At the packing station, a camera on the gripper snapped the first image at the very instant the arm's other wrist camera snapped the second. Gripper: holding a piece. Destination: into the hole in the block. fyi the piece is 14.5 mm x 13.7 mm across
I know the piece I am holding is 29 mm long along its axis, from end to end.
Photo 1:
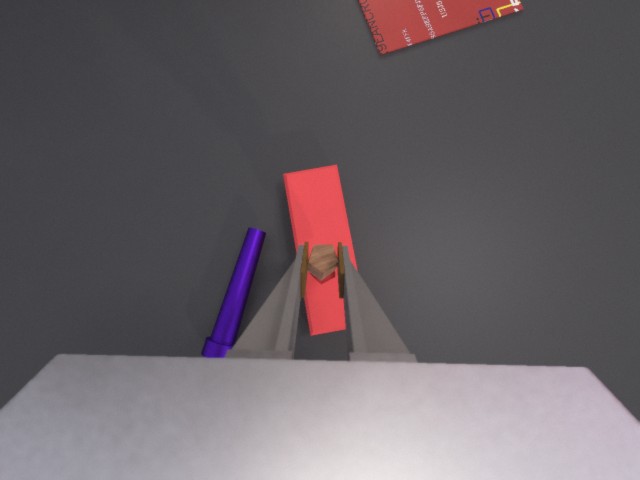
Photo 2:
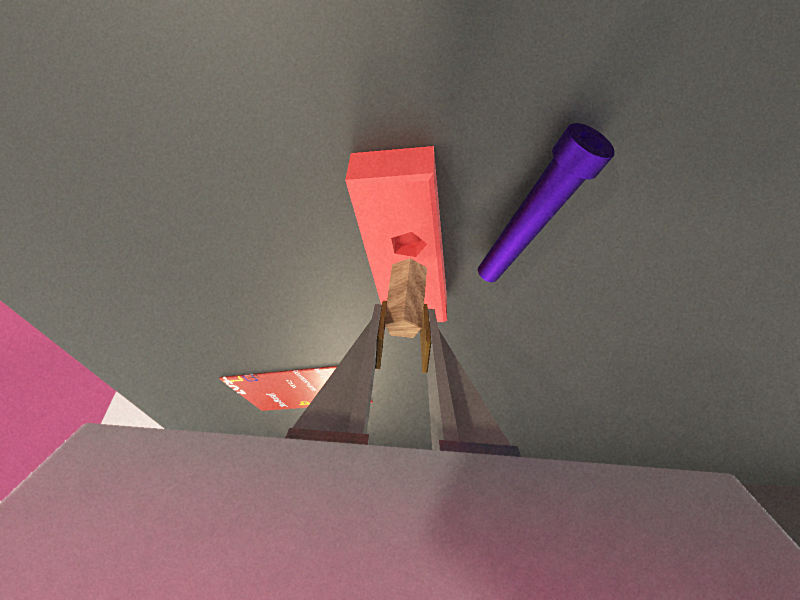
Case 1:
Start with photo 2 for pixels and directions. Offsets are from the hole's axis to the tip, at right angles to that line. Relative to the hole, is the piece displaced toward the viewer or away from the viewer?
Away from the viewer
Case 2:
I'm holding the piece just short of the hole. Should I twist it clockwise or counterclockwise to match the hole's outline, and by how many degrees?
Clockwise, 8 degrees.
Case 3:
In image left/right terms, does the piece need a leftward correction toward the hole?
Yes
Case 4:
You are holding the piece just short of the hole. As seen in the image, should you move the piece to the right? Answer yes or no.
No
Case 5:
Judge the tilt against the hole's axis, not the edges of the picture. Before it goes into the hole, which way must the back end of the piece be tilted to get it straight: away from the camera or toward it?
The back end must be tilted 4° toward the camera.
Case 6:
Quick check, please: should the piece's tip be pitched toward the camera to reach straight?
No
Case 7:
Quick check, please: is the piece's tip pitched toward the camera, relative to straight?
Yes
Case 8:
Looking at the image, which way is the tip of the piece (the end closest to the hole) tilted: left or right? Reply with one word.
right
